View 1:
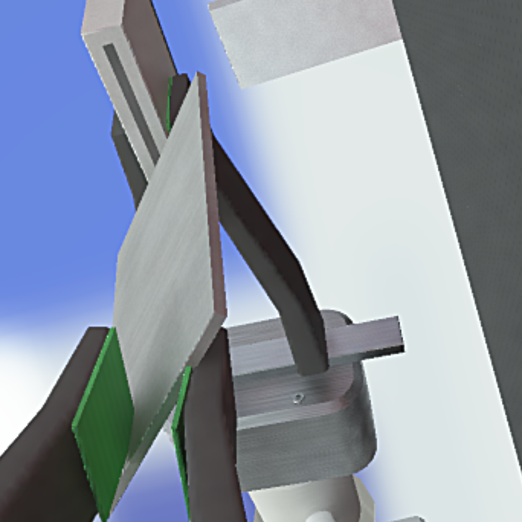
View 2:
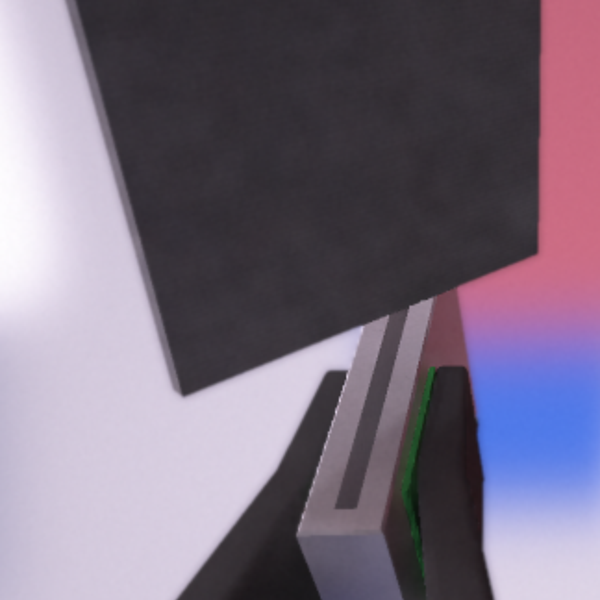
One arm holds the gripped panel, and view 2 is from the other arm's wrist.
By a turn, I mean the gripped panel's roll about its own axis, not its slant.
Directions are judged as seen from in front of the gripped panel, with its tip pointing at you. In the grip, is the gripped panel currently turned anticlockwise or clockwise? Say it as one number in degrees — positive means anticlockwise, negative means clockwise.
31
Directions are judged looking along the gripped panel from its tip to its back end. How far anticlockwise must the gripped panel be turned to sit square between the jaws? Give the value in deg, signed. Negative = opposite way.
-31
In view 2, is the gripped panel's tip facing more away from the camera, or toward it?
away
